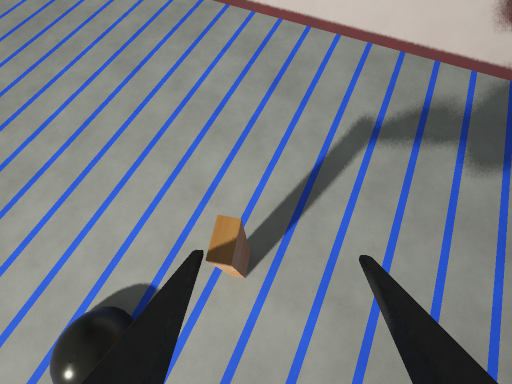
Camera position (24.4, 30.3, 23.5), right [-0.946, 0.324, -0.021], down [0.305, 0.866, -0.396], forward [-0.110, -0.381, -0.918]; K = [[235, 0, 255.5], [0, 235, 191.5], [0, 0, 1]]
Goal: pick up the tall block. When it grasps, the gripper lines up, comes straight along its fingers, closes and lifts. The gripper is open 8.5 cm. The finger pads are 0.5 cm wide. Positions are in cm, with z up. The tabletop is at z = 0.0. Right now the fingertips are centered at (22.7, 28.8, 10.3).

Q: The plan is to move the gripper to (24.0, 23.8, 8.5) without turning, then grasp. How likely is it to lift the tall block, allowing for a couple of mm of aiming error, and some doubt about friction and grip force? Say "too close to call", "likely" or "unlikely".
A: likely

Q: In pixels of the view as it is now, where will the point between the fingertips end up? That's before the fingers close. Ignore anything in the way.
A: (234, 195)

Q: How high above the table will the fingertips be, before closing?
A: 8.5 cm

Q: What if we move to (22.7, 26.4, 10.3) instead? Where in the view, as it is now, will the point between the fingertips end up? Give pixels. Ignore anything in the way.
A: (265, 216)

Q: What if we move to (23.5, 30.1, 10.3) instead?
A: (275, 283)
